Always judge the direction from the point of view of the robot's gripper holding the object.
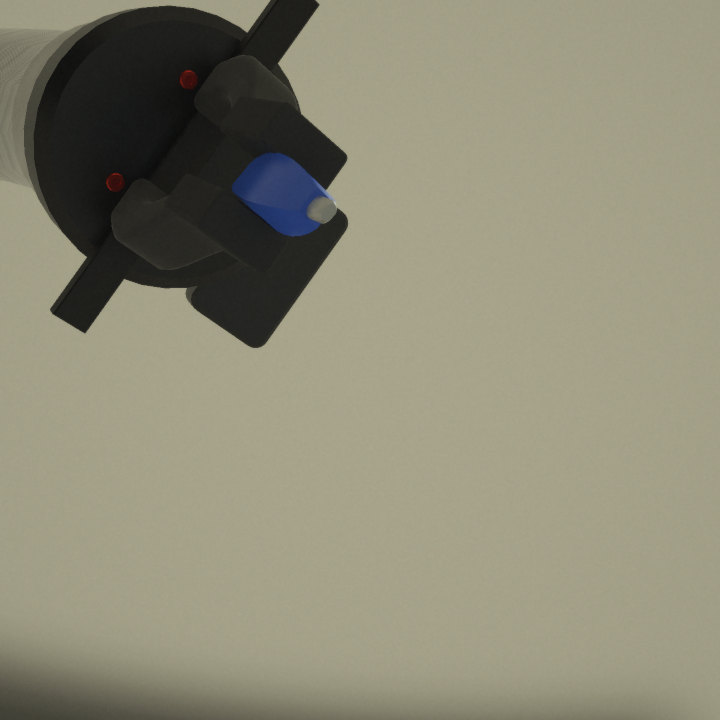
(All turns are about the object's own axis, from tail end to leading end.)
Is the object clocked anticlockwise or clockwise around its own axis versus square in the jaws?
anticlockwise
